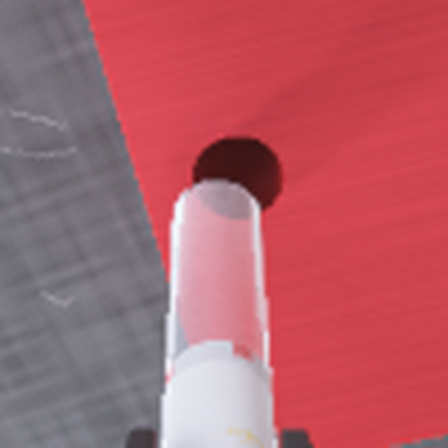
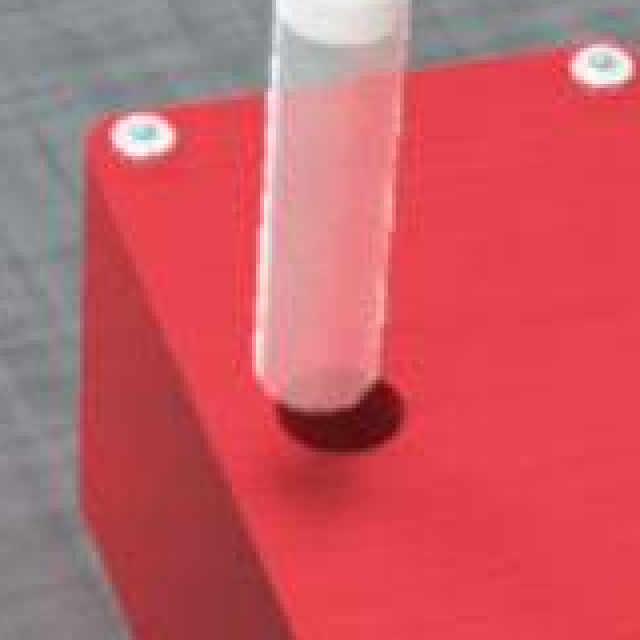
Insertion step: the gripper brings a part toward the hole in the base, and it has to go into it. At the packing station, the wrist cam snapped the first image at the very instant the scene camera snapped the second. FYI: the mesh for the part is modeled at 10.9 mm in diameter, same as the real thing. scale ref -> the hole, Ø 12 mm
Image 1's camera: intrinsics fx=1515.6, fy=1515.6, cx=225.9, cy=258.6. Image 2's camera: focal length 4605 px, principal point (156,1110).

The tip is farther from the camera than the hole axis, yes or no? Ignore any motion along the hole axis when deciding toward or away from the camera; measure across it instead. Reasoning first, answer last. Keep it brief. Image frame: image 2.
Image 2: tip at (315,374), hole at (340,410)
Image 1: tip at (217,216), hole at (237,178)
Let g be the gap along the axis, d the offset away from image 2's camera, and s the offset to the right in image 2
s ≈ -2.4 mm
In image 2 it looks 3.0 mm out along the axis: 0.76 g + 0.65 d = 3.0
In image 1 it looks 4.7 mm out along the axis: 0.42 g - 0.9 d + 0.13 s = 4.7
Solving: g = 6.2 mm, d = -2.7 mm
Answer: no
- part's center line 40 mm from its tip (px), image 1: (218,388)
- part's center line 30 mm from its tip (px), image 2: (335,99)
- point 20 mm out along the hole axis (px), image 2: (353,234)
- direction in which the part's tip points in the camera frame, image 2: [-0.03, 0.65, 0.76]
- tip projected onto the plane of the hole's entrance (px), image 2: (311,427)
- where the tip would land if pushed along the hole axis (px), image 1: (216,194)
